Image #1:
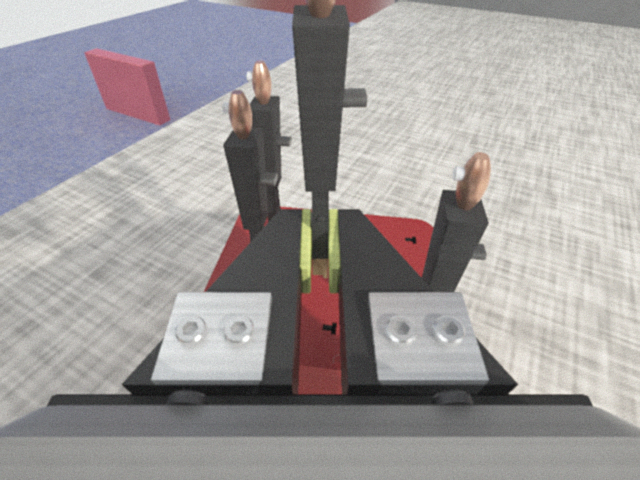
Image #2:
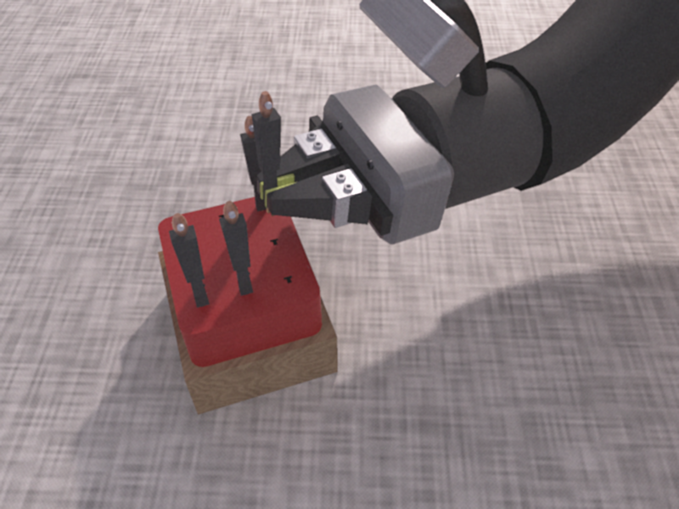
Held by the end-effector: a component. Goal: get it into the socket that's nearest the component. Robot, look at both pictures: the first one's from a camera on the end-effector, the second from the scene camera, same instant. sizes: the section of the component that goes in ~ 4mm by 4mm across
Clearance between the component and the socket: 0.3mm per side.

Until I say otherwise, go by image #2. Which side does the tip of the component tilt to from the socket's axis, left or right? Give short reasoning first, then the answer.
Tip at (272, 213)
50 mm back along its center line: (267, 138)
If it were straight, that would be at (263, 139)
The difference has a component of 4.8 px right
At about 2.16 px/mm, that's 4.8 / 2.16 = 2.2 mm
Its top leans asin(2.2 / 50) = 3° that way, so its tip points left
Answer: left

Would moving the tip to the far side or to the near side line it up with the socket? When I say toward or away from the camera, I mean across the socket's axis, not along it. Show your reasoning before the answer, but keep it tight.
Image #2: tip at (272, 213), socket at (274, 242)
Image #1: tip at (319, 272), socket at (329, 327)
Let g be the gap along the axis, d the offset away from image #2's camera, and s the offset to the right in image #2
s ≈ 0.5 mm
In image #2 it looks 15.0 mm out along the axis: 0.66 g + 0.75 d = 15.0
In image #1 it looks -3.4 mm across the axis (right is positive): 0.97 d - 0.24 s = -3.4
Solving: g = 26.6 mm, d = -3.4 mm
Answer: far side

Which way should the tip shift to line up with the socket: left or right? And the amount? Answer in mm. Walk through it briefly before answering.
Tip at (272, 213), socket at (274, 242)
Gap along the axis ≈ 26.4 mm
Pushed straight in, it lands at (276, 246)
Its miss has a component of 1.0 px right
Scale that way ≈ 1.8 px/mm
Offset = 1.0 / 1.8 = 0.6 mm
Answer: left, 0.6 mm
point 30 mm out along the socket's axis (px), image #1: (332, 265)
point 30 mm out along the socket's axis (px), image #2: (270, 204)
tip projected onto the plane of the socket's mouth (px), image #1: (319, 326)
